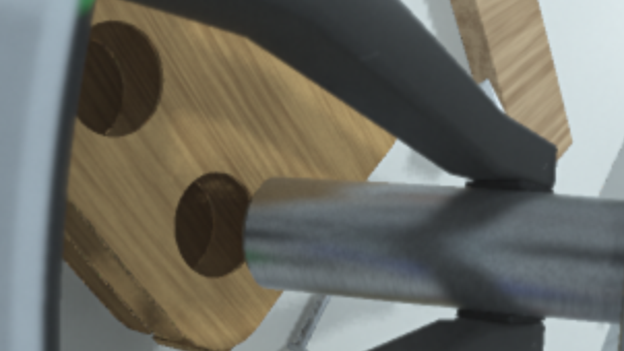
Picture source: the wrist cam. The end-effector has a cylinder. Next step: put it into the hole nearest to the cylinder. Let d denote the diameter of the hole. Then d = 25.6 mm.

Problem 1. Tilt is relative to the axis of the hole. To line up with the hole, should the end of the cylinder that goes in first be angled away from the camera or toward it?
away

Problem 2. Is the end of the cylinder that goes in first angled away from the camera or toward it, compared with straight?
toward

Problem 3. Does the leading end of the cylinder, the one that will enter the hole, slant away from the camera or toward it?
toward

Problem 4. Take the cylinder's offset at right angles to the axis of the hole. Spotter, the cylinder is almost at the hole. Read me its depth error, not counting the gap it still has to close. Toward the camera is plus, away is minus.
+4.1 mm

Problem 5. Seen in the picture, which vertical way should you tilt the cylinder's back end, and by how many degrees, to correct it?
Up, 2°

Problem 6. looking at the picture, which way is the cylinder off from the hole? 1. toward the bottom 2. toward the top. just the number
1

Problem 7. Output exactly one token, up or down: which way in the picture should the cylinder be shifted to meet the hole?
up

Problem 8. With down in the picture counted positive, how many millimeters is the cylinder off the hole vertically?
1.2 mm
